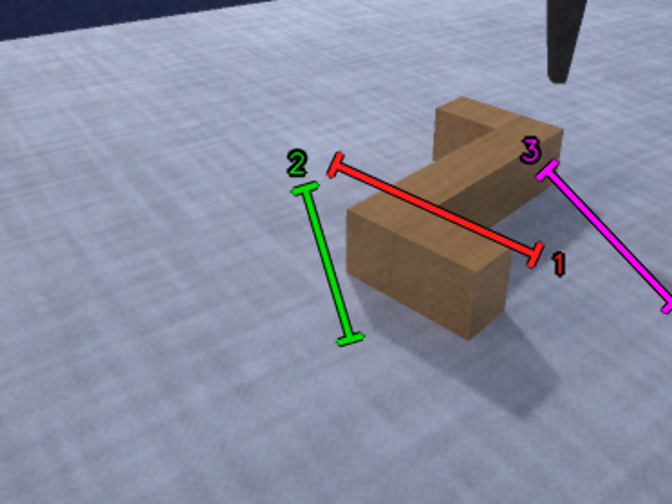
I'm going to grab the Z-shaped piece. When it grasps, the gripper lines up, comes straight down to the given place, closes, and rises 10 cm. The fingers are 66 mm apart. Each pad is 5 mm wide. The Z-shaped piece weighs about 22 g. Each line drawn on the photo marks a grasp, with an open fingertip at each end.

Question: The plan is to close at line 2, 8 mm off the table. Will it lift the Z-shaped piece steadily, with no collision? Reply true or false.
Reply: false
